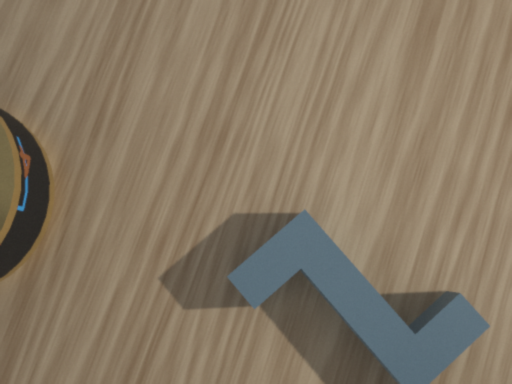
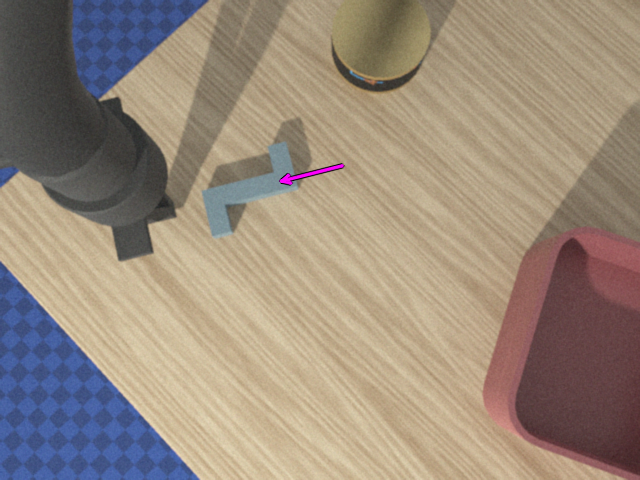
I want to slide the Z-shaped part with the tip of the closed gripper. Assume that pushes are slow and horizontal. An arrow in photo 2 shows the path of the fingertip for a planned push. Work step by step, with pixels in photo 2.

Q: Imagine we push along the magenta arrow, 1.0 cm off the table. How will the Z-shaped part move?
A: Center of mass: (250, 190)
Path: (342, 165) to (281, 181)
The line of the push goes through the center of mass.
That leaves almost no lever to turn it.
Answer: It slides along with almost no turn.
